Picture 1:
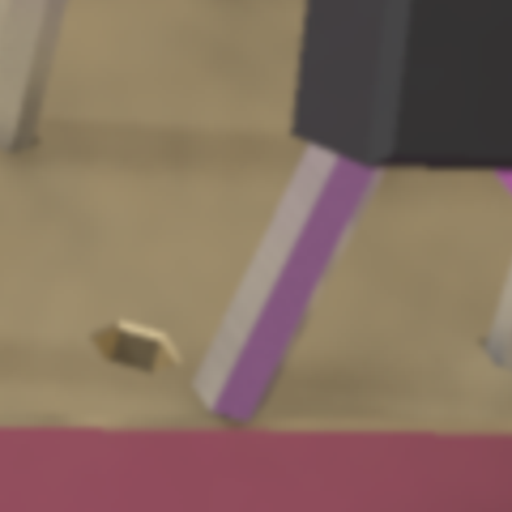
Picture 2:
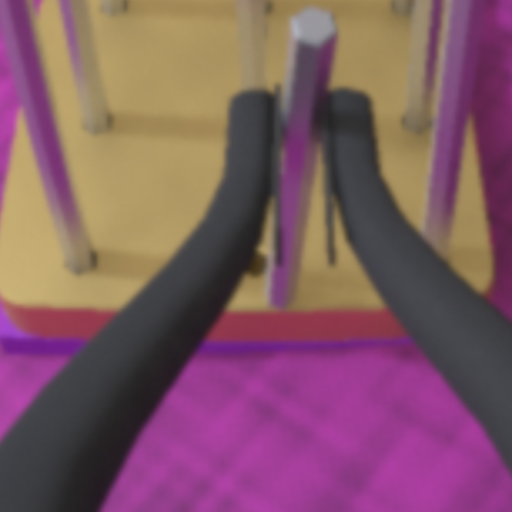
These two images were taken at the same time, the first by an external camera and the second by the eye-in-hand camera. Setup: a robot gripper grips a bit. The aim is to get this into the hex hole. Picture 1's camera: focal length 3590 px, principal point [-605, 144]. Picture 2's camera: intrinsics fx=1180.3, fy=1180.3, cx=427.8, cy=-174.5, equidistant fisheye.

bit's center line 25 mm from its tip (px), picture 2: [287, 236]
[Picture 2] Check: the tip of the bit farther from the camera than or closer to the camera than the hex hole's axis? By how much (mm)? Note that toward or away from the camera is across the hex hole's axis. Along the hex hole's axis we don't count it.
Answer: 7 mm closer
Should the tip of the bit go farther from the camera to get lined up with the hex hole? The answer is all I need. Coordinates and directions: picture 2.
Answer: yes
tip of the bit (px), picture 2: [280, 296]
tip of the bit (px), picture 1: [227, 397]
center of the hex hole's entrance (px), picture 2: [255, 262]
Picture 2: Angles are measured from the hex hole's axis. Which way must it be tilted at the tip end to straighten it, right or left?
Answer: right
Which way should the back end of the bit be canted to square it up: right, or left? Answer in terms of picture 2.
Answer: It should be canted left.
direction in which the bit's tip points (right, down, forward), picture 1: [-0.22, 0.76, 0.61]
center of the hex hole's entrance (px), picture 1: [134, 347]
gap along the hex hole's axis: 1 mm
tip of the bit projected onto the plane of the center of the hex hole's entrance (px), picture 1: [225, 404]
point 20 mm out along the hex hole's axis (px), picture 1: [201, 95]
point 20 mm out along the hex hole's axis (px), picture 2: [250, 193]
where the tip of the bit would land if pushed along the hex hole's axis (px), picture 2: [280, 298]
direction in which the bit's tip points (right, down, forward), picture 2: [-0.15, 0.68, 0.71]
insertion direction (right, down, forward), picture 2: [-0.07, 0.81, 0.59]
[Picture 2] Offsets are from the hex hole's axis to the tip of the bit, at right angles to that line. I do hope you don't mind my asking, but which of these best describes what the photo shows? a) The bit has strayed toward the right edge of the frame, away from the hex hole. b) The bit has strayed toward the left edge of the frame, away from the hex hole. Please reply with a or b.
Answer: a
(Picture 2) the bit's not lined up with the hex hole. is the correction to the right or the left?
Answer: to the left
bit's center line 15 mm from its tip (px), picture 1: [309, 233]
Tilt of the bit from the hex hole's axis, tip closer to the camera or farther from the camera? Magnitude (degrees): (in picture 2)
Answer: 10 degrees farther
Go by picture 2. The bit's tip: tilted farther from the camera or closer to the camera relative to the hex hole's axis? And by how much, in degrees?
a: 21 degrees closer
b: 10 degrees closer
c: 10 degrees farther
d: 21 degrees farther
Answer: c
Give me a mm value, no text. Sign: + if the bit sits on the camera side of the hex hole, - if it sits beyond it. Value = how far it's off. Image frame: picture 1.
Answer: 4
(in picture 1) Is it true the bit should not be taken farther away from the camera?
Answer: No
